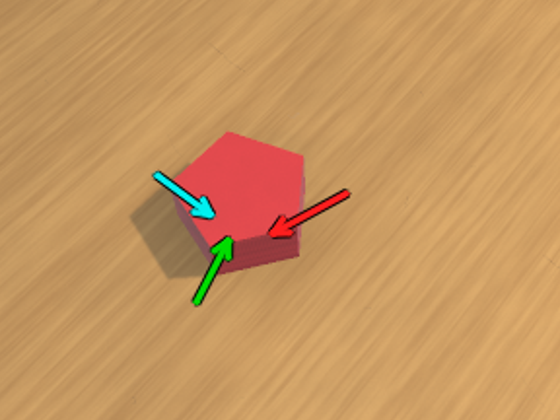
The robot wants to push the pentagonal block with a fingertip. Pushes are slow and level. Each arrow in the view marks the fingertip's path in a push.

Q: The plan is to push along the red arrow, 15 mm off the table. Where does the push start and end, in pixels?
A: From [346, 193] to [273, 233]

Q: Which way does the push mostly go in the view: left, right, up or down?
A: left

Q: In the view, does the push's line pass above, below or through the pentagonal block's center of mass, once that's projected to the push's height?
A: Below it

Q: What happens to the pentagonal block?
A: It slides, and turns clockwise by about 35° (seen from above).
